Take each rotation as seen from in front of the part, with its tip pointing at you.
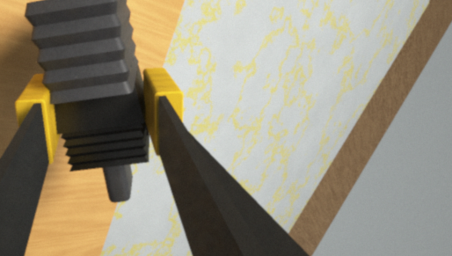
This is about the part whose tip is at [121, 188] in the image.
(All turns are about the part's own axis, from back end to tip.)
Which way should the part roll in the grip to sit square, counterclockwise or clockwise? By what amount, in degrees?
clockwise, 8°

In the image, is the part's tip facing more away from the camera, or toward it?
away
